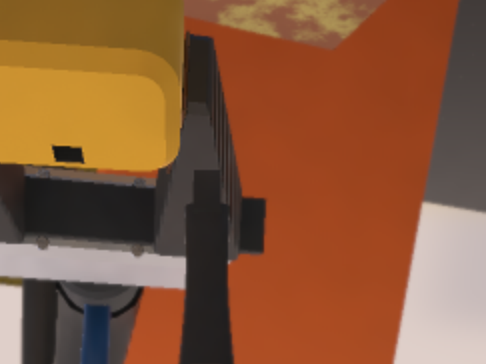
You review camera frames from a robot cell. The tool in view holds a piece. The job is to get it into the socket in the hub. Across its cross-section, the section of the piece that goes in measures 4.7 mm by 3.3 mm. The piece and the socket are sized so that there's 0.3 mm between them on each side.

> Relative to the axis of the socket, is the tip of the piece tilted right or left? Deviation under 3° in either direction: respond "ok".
ok
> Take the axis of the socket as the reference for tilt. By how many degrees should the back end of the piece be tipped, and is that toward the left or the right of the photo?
2°, toward the right.
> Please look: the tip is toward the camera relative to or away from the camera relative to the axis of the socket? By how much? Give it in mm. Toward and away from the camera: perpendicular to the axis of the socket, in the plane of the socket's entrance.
10 mm toward
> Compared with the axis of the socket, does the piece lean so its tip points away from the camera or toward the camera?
away
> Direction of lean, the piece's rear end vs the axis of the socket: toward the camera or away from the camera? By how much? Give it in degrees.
20° toward
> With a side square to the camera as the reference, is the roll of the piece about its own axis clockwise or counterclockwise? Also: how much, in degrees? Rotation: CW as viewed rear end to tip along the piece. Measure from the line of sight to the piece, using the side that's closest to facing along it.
0°
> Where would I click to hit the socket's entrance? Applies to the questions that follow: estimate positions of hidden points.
(68,154)
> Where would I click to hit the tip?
(207,178)
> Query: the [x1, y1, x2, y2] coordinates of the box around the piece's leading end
[193, 169, 220, 187]
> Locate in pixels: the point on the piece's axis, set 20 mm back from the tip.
(206,248)
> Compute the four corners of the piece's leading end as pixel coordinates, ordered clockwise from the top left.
(193,169), (220,169), (220,187), (194,187)
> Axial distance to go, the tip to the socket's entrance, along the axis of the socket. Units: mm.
10 mm
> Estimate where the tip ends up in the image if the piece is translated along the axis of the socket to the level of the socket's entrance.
(208,133)
